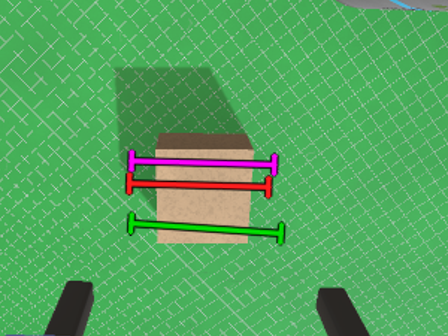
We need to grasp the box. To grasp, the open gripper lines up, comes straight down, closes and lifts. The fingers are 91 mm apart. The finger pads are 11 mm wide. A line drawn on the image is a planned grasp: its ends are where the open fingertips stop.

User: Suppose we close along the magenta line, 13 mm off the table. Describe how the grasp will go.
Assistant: It's held firmly, and lifts cleanly.
